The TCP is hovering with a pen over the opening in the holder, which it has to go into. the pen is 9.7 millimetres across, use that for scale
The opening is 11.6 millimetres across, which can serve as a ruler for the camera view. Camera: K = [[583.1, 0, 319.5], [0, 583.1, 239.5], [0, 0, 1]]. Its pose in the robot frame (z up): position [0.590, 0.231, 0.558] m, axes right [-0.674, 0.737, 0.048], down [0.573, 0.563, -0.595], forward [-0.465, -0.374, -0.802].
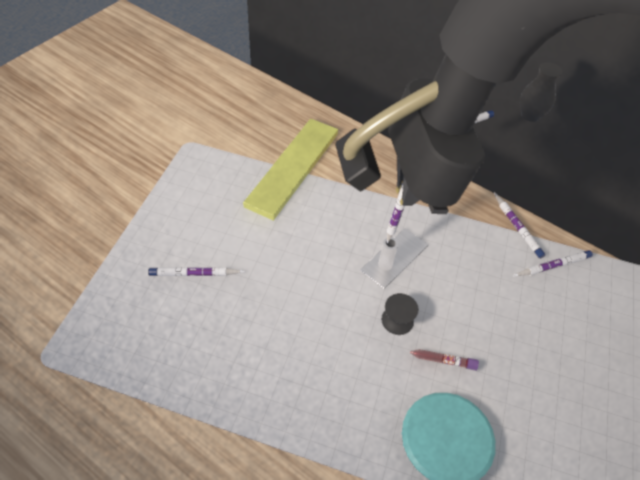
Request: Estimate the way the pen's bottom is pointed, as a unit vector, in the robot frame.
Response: [0.03, -0.06, -1.00]

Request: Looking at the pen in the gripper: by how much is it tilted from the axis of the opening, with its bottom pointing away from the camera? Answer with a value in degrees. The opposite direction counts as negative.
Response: 0

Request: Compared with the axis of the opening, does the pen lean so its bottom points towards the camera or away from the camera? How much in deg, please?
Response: 0°

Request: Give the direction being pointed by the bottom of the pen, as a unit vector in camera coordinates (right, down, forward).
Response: [-0.11, 0.58, 0.81]

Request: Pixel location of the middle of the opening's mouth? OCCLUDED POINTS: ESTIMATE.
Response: [390, 243]

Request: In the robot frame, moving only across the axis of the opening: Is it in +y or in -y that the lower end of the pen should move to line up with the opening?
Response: +y

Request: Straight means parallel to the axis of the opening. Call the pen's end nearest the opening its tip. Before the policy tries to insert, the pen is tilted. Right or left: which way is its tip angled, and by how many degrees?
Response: Left, 4 degrees

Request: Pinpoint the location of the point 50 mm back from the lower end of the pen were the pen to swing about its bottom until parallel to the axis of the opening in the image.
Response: [393, 214]

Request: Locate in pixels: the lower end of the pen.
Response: [387, 242]

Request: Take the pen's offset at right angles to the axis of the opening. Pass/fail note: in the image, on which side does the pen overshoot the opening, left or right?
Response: Left

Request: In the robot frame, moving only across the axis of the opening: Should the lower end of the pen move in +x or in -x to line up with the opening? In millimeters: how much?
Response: -x, 2.6 mm

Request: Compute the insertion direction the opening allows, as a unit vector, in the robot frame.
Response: [0.00, 0.00, -1.00]

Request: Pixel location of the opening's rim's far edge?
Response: [391, 239]

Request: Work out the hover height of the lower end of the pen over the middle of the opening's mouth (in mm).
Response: 1.2 mm

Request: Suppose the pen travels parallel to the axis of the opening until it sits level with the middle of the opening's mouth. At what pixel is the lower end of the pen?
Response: [387, 243]
